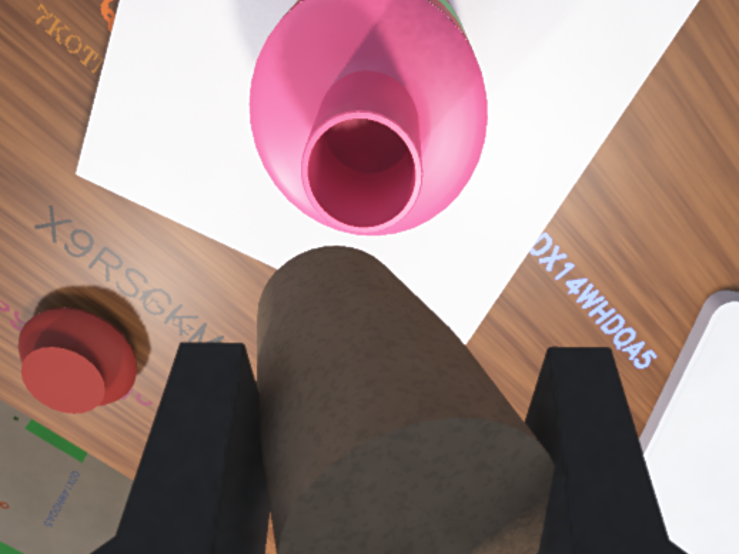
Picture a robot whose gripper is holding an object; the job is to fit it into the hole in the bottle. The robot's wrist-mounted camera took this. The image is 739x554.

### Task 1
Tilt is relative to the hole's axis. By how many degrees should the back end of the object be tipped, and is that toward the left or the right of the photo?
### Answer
16.0°, toward the left.

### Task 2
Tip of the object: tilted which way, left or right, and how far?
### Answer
16.0° to the left

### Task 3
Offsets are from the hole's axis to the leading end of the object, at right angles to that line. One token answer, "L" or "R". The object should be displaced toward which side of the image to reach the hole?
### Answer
R

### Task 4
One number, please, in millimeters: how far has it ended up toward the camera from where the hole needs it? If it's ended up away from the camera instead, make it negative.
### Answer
+9 mm

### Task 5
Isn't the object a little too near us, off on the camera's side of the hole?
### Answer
Yes
